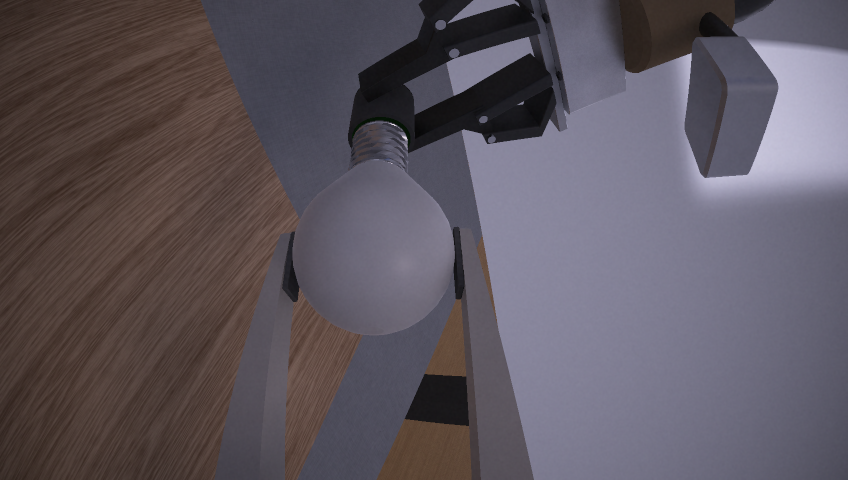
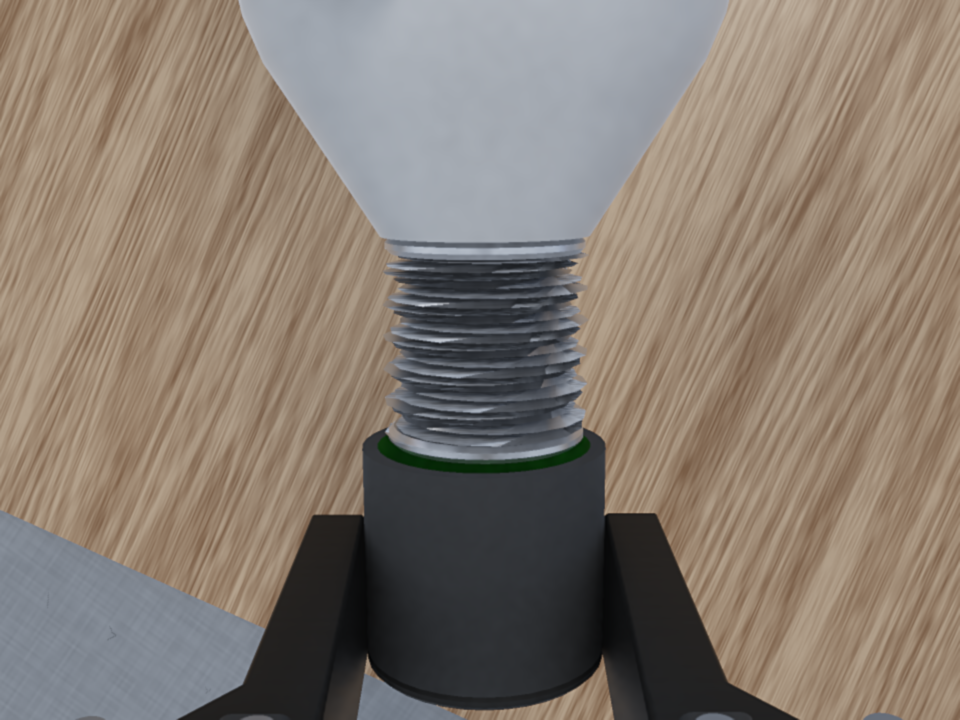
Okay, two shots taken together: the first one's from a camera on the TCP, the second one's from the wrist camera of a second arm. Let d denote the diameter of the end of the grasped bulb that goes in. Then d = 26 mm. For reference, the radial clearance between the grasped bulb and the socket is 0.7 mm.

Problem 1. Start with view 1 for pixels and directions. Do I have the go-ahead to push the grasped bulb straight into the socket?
Yes. It's lined up and straight, so slide it straight in.
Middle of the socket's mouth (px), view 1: [381, 139]
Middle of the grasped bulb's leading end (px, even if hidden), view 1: [380, 140]
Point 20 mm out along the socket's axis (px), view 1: [379, 171]
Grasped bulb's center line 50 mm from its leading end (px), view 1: [374, 230]
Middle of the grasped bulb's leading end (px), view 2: [485, 438]
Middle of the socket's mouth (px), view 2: [483, 442]
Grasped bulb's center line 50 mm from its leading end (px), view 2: [484, 34]
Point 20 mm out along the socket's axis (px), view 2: [483, 287]
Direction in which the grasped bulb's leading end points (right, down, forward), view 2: [0.01, 0.98, 0.18]
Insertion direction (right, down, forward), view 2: [0.01, 0.98, 0.18]
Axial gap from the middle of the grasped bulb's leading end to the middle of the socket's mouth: 0.5 mm
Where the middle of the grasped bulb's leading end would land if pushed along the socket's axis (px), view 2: [485, 442]
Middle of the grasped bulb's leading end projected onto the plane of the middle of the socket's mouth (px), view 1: [380, 139]
